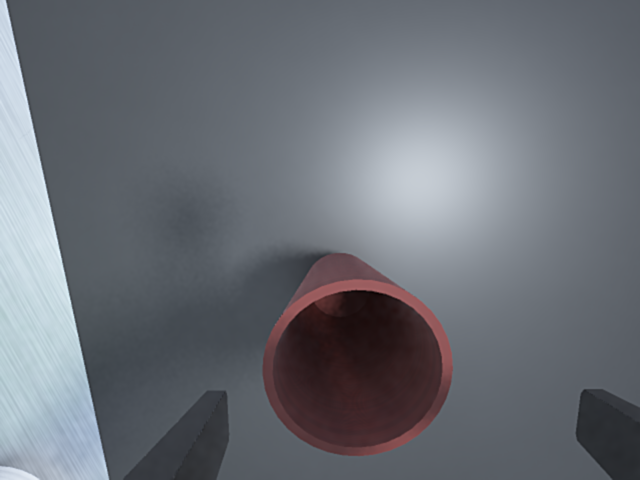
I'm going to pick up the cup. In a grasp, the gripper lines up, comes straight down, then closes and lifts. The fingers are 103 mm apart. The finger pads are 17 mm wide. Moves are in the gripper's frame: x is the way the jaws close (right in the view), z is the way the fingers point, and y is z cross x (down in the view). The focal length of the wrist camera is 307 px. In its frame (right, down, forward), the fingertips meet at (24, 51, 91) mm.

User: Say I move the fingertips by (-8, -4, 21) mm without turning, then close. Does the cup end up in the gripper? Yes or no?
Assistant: Yes

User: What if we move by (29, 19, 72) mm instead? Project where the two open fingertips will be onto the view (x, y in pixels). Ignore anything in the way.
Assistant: (324, 352) and (516, 351)

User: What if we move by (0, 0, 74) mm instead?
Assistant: (269, 317) and (463, 316)

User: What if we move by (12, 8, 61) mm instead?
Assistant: (289, 342) and (497, 341)

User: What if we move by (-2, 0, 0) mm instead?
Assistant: (221, 414) and (570, 413)

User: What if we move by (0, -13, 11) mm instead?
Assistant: (236, 354) and (555, 352)

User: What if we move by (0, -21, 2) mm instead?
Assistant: (226, 344) and (581, 342)
